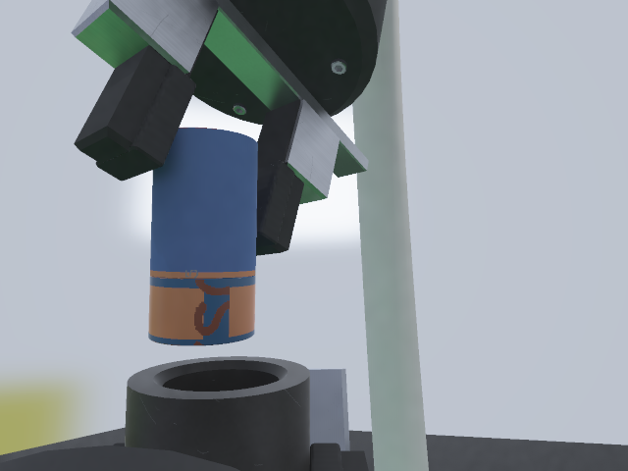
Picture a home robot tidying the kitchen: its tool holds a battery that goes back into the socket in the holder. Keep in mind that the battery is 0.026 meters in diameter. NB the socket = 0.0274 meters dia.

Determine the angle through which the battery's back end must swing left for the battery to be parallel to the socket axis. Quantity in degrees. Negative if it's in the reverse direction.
0
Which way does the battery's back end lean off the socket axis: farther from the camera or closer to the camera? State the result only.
Closer
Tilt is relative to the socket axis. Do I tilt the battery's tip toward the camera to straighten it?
Yes.
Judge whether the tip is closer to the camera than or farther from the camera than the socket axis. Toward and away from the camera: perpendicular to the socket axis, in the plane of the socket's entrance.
Farther
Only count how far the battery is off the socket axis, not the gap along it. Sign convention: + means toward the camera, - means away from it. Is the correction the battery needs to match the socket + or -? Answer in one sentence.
The correction is +.
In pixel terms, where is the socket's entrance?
x=222, y=373
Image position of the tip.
x=203, y=335
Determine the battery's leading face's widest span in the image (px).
106
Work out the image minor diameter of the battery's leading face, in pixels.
21
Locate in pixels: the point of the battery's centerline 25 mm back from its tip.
x=205, y=237
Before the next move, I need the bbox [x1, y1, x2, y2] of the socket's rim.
[162, 361, 279, 388]
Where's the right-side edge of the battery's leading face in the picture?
x=254, y=333
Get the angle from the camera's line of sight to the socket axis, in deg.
77
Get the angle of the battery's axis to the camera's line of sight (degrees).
79
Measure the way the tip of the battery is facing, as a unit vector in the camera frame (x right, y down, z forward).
[-0.01, 1.00, -0.04]
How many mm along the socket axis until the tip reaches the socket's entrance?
8.4 mm
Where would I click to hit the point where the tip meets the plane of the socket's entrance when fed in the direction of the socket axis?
x=202, y=369
